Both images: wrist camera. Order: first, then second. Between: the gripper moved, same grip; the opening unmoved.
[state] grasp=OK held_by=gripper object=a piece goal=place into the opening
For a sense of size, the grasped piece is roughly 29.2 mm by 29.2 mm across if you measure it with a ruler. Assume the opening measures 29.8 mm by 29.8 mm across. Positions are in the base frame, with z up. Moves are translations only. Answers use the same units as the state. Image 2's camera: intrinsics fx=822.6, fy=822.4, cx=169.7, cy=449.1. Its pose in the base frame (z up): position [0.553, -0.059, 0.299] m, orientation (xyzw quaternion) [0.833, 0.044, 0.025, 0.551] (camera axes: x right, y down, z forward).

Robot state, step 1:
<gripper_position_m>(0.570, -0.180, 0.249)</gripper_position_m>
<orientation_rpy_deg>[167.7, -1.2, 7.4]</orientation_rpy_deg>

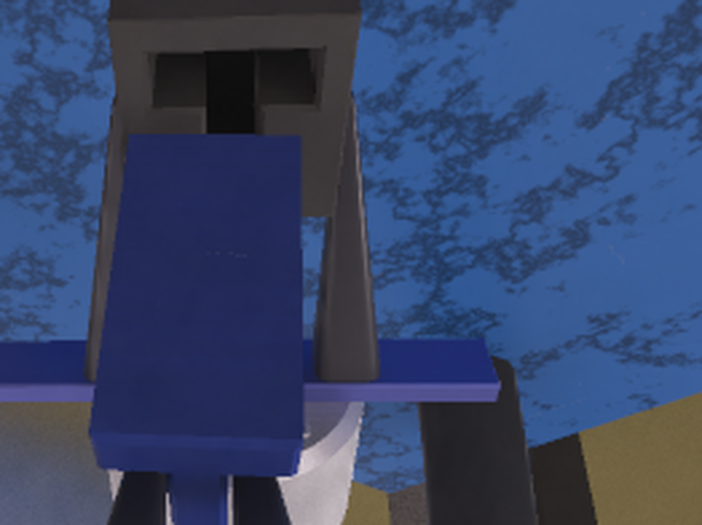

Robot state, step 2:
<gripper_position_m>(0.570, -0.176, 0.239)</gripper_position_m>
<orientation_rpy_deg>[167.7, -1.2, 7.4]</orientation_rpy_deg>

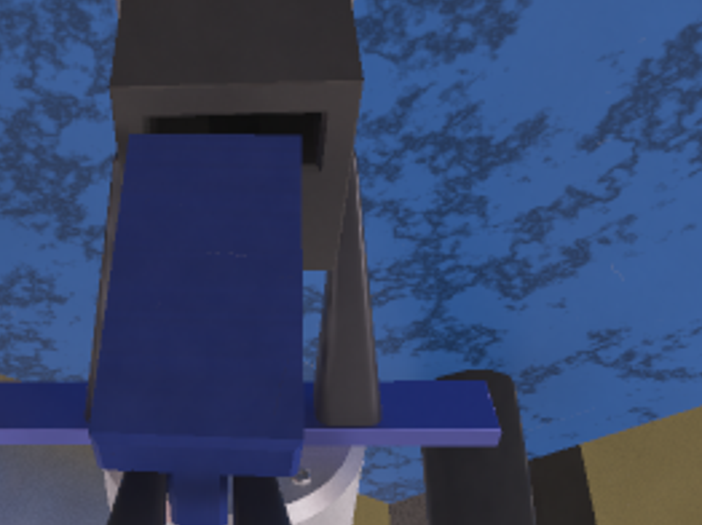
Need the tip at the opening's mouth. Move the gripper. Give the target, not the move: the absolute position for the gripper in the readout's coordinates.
(0.574, -0.176, 0.238)
